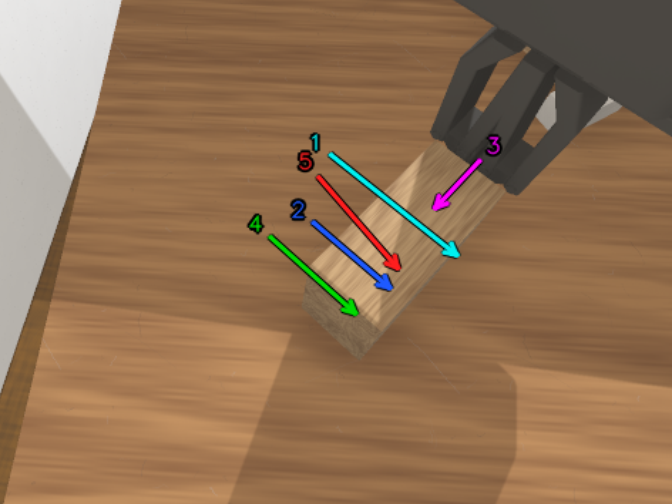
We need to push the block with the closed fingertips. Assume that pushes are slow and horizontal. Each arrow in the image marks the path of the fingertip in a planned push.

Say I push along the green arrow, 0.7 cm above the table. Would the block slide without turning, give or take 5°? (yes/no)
no
